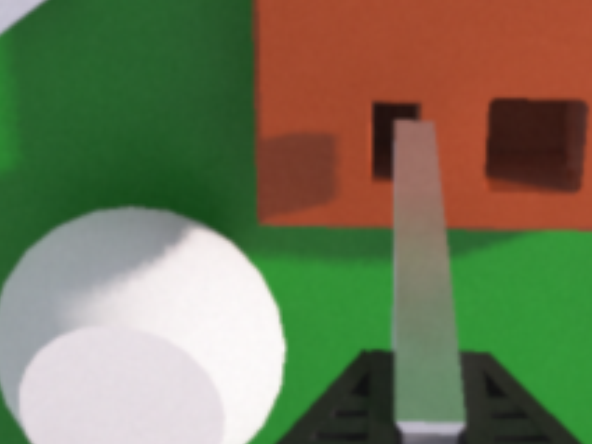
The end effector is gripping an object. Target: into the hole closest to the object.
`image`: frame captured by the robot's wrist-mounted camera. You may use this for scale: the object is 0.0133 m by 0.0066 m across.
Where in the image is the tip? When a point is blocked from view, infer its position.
x=413, y=156

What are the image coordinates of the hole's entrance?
x=394, y=144

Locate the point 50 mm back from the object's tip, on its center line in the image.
x=419, y=295

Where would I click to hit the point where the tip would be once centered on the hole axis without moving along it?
x=394, y=156

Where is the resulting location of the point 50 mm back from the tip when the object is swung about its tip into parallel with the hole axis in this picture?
x=419, y=295

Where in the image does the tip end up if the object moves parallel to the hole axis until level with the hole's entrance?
x=412, y=143
